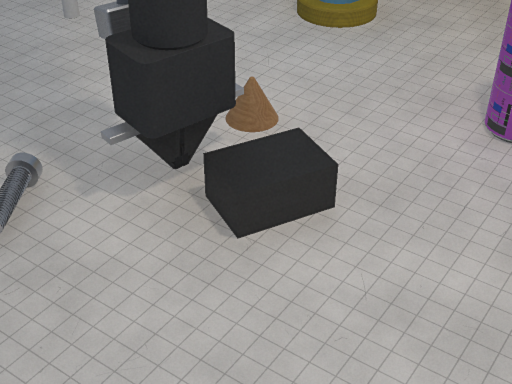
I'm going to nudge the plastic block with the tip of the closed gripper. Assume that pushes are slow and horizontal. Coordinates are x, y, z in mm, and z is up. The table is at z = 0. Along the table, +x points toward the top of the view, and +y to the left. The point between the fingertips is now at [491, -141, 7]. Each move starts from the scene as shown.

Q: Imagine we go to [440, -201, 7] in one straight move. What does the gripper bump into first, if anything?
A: The plastic block

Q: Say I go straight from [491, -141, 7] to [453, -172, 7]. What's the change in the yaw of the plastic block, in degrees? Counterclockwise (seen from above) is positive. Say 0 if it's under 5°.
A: 13

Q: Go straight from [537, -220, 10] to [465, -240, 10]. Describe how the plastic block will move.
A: It slides, and turns clockwise by about 35° (seen from above).

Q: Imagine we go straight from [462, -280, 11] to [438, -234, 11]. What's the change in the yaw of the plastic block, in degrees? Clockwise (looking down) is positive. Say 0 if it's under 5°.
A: 39

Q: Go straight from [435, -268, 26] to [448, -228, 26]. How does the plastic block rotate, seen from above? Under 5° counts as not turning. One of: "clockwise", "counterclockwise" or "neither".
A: counterclockwise

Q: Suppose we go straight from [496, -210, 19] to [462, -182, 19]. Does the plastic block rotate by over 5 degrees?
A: Yes.

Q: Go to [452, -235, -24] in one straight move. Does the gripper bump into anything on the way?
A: Yes.

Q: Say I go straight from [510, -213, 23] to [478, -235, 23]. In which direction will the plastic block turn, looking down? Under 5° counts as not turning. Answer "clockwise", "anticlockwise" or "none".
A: clockwise

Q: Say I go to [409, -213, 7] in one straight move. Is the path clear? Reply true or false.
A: false
